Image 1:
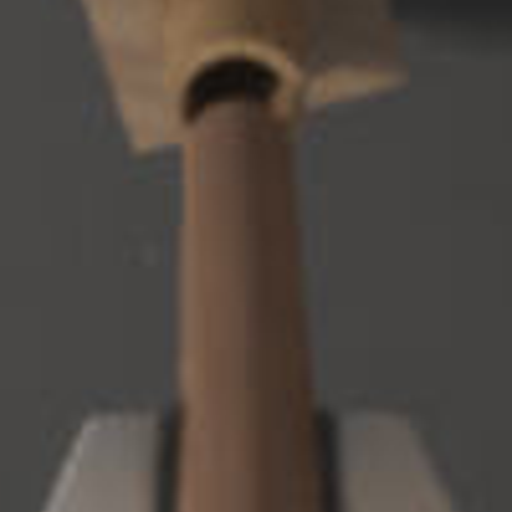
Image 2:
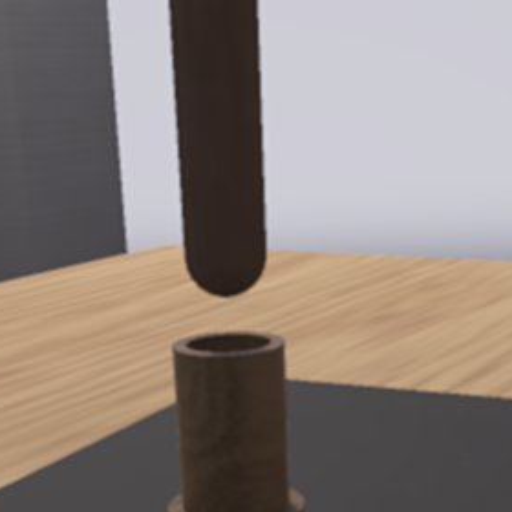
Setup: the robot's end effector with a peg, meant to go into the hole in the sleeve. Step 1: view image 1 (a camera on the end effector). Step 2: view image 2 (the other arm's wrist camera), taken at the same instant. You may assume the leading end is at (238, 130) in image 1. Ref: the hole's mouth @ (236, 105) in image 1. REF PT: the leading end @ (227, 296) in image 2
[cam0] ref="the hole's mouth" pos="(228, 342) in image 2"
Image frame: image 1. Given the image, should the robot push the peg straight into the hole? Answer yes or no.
Yes. It's lined up and straight, so slide it straight in.
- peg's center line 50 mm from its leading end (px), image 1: (247, 407)
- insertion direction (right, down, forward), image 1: [0.00, -0.51, 0.86]
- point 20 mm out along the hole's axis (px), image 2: (220, 183)
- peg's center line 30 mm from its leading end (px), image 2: (215, 42)
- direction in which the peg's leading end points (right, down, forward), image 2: [0.05, 0.92, 0.38]
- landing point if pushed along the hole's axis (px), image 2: (229, 342)
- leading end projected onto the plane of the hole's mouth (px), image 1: (237, 104)
